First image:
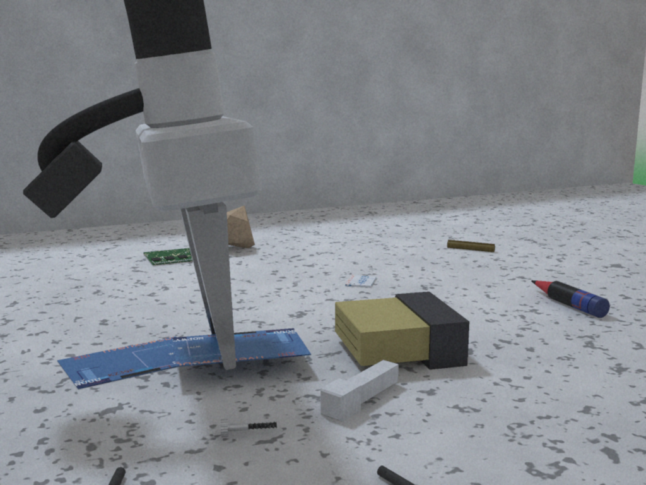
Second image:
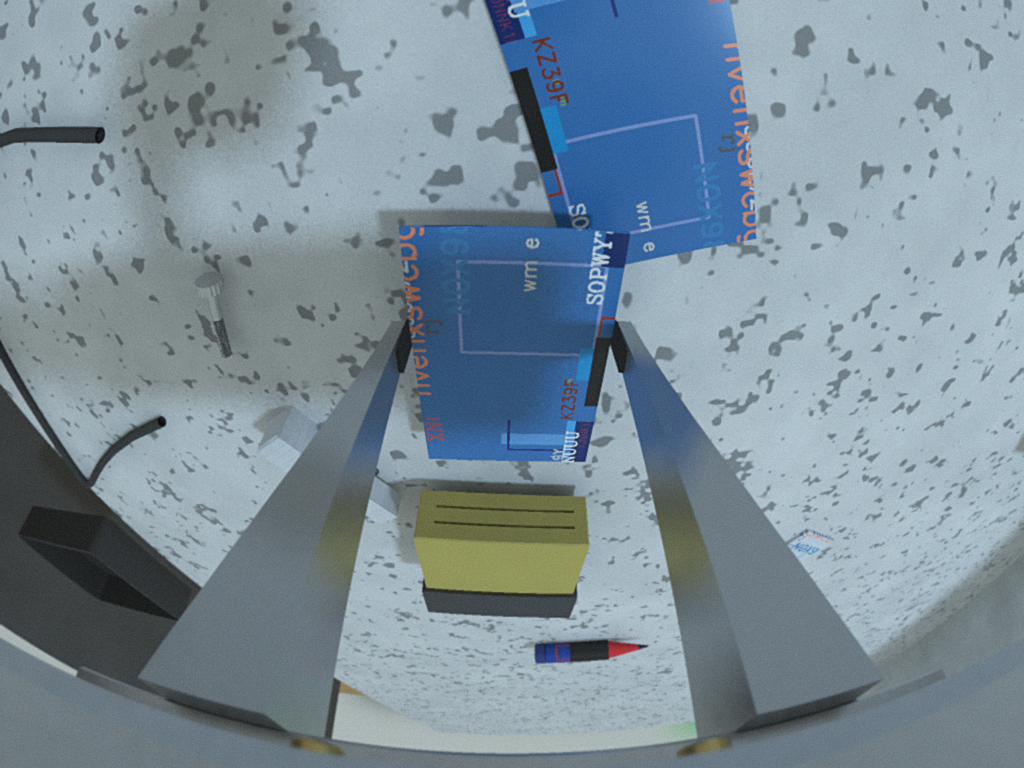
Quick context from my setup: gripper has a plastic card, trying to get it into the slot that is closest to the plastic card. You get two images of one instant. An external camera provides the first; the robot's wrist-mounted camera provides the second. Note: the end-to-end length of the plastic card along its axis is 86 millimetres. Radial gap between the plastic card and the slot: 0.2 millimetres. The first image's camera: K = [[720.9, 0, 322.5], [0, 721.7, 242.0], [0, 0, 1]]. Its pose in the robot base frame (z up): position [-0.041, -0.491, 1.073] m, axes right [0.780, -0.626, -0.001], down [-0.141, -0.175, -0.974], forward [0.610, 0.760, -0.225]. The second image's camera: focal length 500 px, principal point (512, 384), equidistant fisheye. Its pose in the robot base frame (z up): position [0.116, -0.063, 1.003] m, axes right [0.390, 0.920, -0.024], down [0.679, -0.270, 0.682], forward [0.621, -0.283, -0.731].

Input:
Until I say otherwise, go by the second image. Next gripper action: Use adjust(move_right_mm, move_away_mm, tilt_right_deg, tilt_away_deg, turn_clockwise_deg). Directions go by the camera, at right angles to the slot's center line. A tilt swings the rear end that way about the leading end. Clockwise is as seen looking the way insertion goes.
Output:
adjust(0.0, -0.1, 0, 1, 1)
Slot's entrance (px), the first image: (346, 336)
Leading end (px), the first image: (302, 340)
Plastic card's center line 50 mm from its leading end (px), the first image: (229, 346)
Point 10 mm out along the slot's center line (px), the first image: (332, 338)
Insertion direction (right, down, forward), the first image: [0.97, -0.05, 0.23]
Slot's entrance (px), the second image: (505, 509)
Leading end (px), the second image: (507, 460)
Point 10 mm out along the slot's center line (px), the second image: (505, 495)
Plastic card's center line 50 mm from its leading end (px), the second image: (510, 346)
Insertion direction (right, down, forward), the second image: [-0.03, 0.73, 0.68]
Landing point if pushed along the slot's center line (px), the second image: (505, 509)
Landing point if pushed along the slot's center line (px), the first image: (346, 337)
